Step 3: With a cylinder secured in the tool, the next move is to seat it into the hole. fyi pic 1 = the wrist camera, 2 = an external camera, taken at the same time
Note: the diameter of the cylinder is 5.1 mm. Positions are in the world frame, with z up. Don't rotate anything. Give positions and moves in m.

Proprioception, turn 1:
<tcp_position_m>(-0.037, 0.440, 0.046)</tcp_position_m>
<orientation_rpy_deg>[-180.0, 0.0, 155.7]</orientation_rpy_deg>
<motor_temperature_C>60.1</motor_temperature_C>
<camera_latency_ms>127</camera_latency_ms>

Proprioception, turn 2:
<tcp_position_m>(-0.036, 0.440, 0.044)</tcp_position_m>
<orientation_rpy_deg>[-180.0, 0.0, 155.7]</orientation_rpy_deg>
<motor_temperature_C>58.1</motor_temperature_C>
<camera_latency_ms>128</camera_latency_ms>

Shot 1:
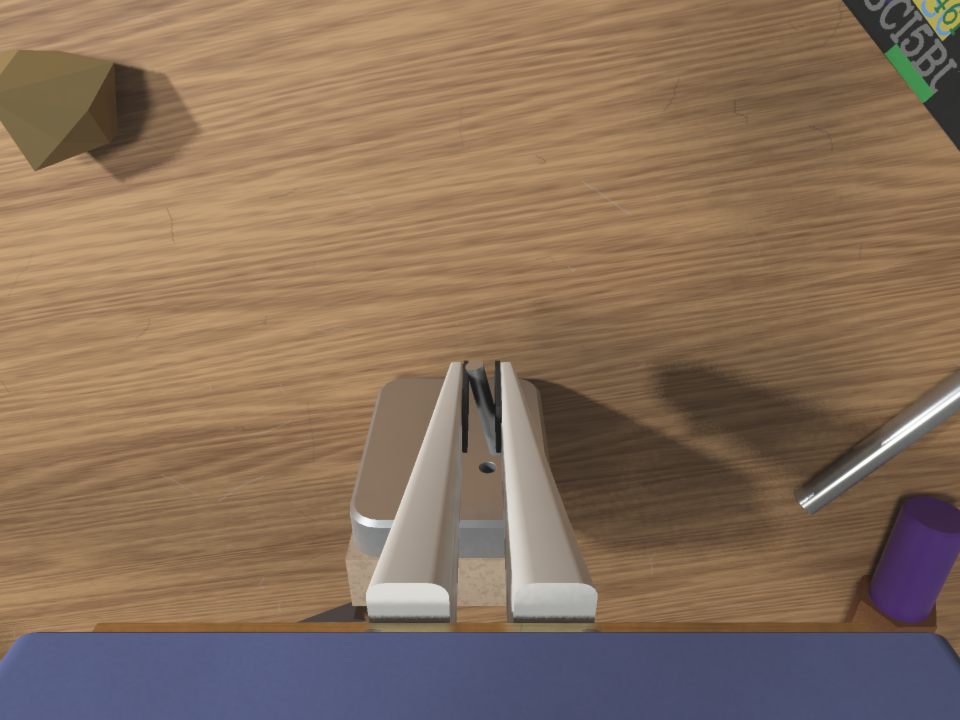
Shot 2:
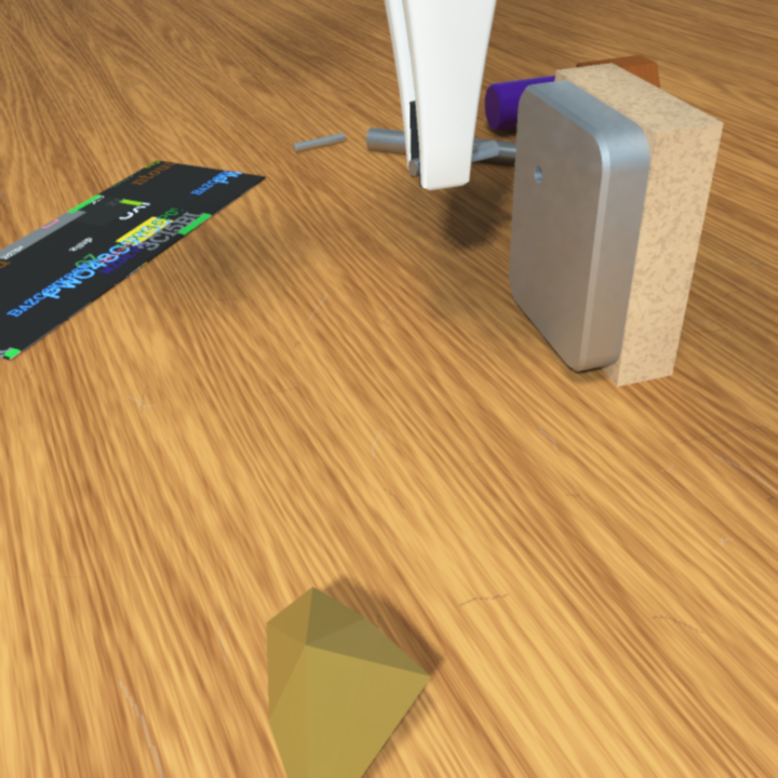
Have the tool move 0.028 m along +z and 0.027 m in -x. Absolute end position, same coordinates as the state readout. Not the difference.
(-0.063, 0.440, 0.072)

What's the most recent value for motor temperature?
58.1 C

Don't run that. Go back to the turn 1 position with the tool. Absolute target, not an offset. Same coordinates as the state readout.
(-0.037, 0.440, 0.046)
